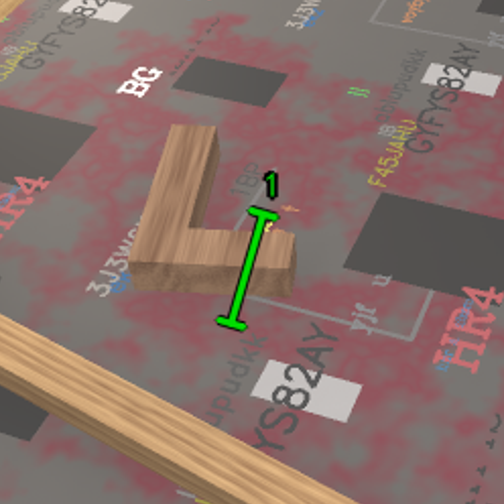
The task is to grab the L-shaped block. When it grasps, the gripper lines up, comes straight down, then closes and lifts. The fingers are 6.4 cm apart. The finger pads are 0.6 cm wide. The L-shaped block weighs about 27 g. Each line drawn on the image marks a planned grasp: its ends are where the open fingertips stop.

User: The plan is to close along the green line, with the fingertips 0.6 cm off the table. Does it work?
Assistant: Yes
